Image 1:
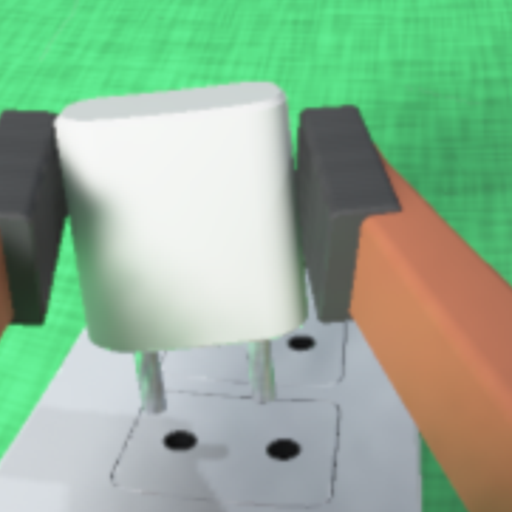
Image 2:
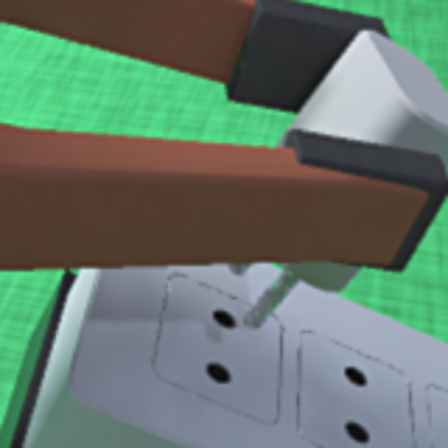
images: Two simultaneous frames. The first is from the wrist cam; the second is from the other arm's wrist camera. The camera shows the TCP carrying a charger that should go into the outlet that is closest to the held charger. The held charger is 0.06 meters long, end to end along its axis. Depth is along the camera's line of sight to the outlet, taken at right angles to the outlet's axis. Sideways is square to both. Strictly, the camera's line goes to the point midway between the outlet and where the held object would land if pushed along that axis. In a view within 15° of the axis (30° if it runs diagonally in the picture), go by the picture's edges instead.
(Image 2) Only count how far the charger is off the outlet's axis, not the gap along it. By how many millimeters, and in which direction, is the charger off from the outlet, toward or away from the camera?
3.1 mm away from the camera
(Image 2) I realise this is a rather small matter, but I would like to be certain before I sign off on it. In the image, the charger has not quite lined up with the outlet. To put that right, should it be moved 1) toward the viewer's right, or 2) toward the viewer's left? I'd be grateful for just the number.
1
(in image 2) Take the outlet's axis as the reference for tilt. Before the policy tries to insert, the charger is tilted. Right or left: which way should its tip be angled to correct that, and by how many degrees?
Right, 5 degrees
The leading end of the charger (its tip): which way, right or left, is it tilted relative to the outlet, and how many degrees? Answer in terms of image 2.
Left, 5°
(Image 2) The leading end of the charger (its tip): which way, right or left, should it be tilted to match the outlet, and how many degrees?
Right, 5°
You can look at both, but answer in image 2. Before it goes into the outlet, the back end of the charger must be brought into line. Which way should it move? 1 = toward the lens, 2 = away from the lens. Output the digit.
1
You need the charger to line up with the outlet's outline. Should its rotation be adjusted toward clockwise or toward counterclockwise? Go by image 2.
It should be adjusted toward clockwise.
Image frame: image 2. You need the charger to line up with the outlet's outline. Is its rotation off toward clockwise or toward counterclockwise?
It's off toward counterclockwise.
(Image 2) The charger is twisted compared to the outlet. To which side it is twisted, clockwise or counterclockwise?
Counterclockwise
